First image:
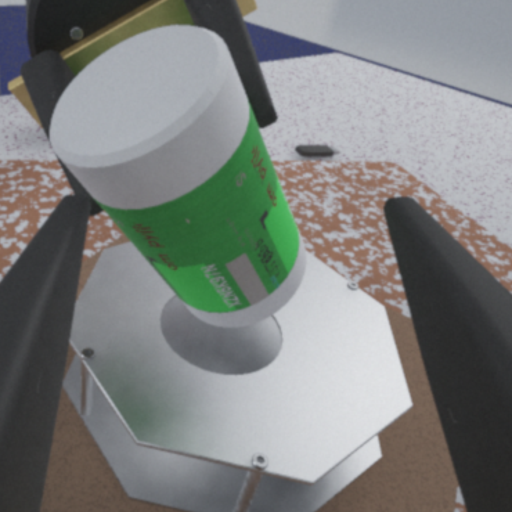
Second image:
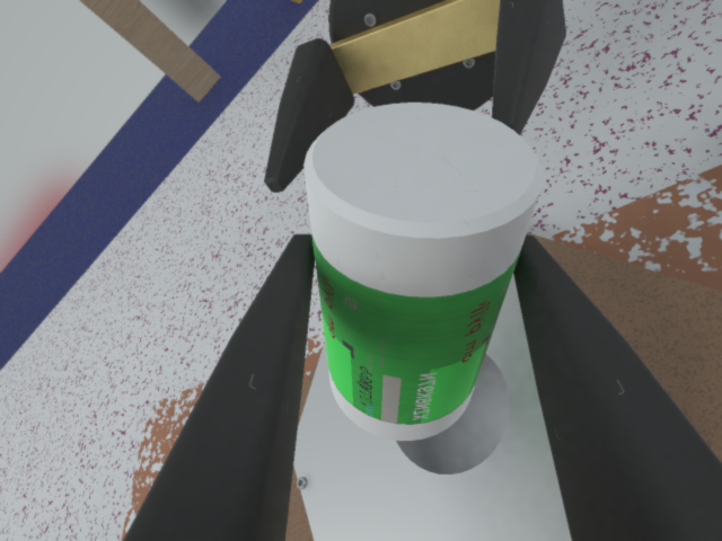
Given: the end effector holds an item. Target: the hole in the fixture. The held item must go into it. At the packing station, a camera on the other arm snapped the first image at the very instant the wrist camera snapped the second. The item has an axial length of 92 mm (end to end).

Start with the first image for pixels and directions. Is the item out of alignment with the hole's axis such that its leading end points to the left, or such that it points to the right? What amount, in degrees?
Right, 25°
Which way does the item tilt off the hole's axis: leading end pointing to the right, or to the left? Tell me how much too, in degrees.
Right, 25°
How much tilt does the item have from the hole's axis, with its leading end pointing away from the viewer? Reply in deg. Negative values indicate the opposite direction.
27
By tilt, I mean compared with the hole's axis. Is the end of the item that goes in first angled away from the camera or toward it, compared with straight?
away
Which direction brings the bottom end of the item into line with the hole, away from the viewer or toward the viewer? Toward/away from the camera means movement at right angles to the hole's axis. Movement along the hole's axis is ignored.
Away
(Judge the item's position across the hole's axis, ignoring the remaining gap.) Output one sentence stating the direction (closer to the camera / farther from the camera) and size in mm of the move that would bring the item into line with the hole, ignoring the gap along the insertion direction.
Move it 3 mm farther from the camera.
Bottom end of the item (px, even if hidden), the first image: (240, 268)
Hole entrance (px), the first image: (221, 325)
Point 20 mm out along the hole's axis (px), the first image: (230, 291)
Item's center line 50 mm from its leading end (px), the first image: (192, 188)
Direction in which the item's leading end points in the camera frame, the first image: [0.40, 0.56, 0.72]
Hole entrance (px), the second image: (444, 403)
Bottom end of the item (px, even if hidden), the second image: (400, 373)
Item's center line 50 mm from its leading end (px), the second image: (409, 282)
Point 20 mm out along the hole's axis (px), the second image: (421, 391)
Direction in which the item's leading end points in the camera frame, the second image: [0.01, 0.70, 0.72]
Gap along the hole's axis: 35 mm
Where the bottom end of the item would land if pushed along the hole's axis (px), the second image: (442, 396)
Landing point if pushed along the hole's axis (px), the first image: (225, 331)
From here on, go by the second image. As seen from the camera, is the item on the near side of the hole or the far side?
far
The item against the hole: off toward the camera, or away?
away
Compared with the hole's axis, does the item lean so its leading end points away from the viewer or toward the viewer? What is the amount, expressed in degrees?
Away, 23°
